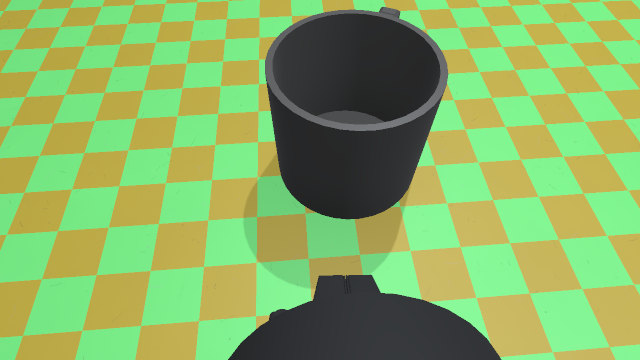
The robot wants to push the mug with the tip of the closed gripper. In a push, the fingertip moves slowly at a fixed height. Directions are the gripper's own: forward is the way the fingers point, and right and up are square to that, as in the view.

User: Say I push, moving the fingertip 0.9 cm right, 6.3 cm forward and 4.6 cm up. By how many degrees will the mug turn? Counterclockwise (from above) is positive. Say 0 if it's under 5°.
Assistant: 0

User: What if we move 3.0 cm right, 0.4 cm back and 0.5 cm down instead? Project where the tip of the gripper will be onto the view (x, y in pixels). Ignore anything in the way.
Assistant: (429, 304)
